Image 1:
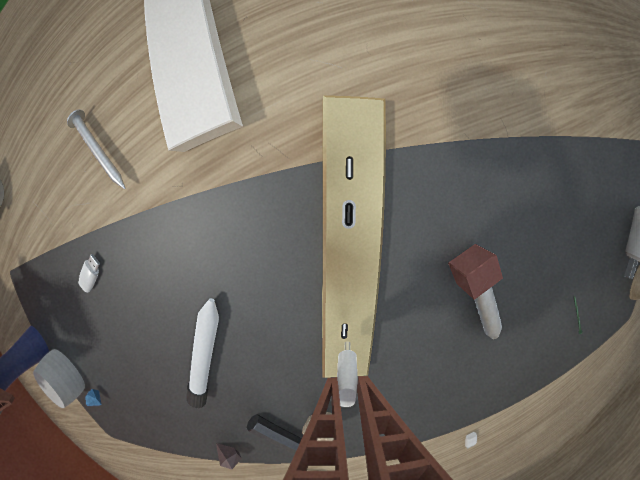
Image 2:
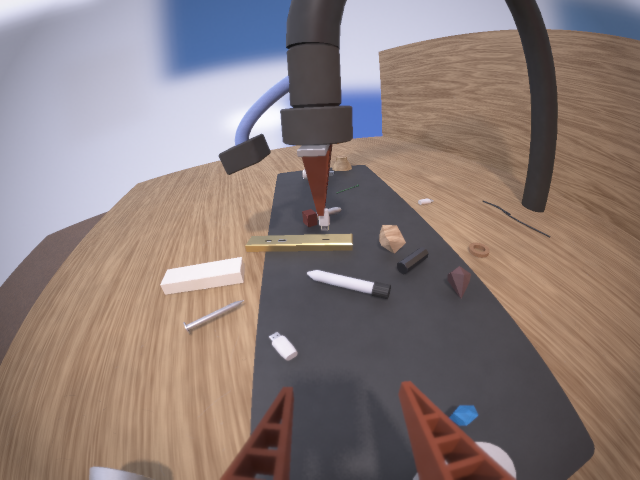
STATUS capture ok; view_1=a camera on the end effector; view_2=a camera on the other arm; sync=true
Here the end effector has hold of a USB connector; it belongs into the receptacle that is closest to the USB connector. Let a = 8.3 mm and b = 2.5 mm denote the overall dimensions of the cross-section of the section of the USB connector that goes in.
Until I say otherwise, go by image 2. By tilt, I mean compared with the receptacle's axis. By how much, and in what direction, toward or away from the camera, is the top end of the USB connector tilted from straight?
5.9° toward the camera

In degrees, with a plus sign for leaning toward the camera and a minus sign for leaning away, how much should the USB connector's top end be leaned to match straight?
-5.9°

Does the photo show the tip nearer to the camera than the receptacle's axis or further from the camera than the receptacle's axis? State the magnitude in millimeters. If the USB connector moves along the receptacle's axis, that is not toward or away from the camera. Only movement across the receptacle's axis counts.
nearer, 0.1 mm

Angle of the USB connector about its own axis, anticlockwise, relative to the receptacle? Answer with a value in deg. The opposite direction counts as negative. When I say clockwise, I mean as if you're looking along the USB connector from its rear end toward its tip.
-0.1
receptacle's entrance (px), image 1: (344, 331)
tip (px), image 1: (347, 349)
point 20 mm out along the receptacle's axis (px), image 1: (349, 361)
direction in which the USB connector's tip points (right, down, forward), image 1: [0.09, -0.27, 0.96]
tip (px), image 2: (325, 229)
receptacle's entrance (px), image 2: (325, 239)
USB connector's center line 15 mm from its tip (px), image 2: (323, 218)
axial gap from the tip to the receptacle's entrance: 12.5 mm
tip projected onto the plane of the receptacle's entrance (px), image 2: (325, 239)
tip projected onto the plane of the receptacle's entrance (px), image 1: (344, 331)
